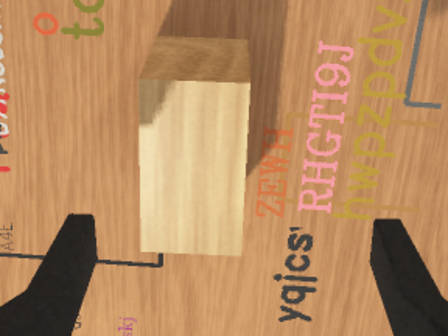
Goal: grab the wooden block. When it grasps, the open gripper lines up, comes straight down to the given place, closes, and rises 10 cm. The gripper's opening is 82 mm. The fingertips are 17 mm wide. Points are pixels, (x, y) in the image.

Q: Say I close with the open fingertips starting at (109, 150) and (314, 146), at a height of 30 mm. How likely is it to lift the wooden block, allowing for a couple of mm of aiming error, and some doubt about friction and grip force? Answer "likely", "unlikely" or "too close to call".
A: likely
